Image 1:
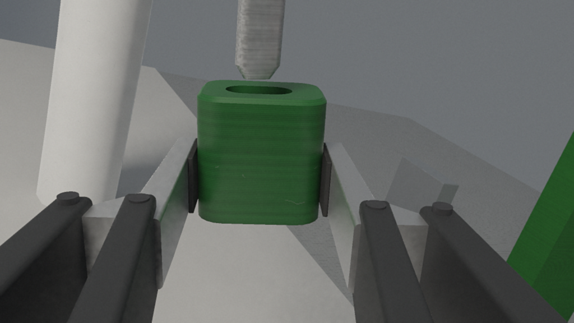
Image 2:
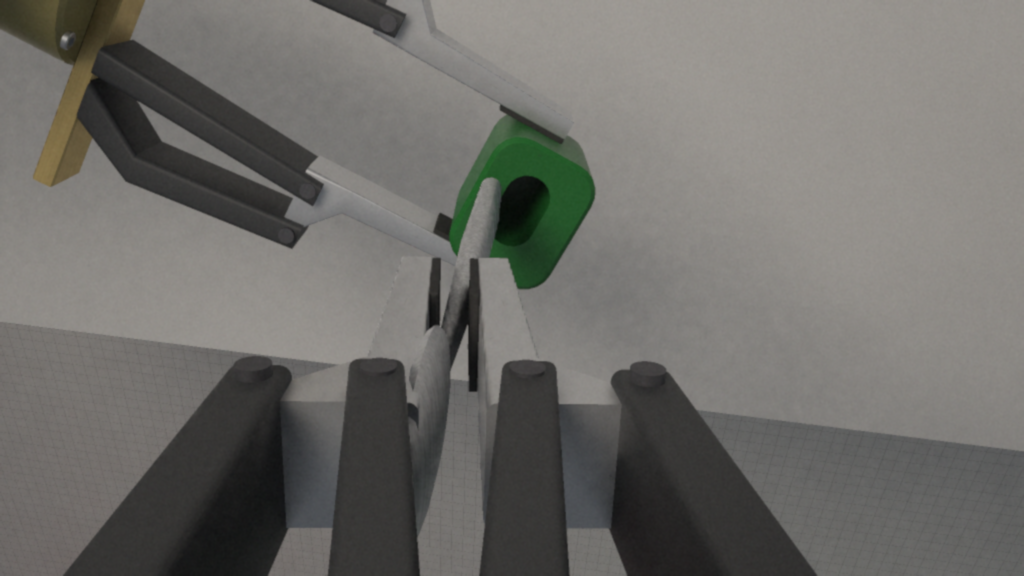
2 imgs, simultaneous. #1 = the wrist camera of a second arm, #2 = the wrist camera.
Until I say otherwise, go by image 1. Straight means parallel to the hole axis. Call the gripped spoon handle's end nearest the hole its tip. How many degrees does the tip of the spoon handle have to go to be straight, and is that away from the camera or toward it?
2.7°, toward the camera
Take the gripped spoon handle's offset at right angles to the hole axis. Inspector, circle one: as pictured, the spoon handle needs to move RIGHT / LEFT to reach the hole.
Right
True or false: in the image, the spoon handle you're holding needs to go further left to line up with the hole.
False
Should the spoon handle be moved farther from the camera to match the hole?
Yes
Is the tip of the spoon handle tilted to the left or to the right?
The tip is tilted to the left.
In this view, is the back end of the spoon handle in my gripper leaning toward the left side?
No
